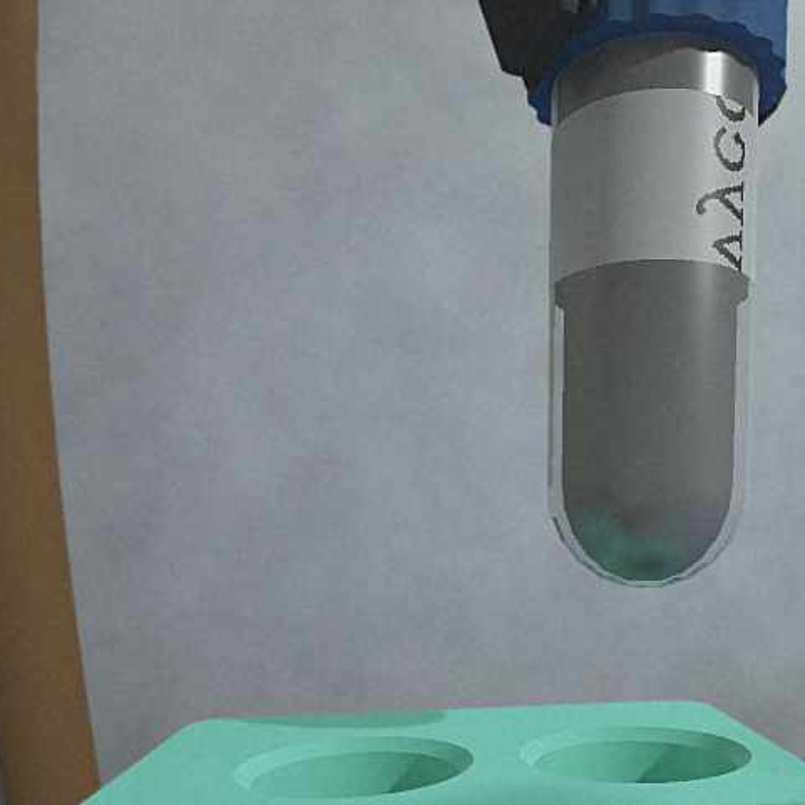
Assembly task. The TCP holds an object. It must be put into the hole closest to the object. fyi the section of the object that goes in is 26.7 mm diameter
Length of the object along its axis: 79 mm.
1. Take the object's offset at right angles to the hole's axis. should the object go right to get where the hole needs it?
no
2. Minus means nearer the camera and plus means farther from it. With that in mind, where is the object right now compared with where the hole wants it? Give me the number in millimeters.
+2 mm
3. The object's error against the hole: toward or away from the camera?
Away
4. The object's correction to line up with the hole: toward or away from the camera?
Toward
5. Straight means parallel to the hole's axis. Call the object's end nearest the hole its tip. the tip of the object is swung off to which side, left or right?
left
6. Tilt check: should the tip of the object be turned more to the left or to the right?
right
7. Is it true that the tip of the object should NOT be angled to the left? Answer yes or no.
yes
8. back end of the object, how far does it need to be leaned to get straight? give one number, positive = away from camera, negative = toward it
-2°
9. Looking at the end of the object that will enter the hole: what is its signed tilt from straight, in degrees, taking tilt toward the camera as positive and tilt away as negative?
2°
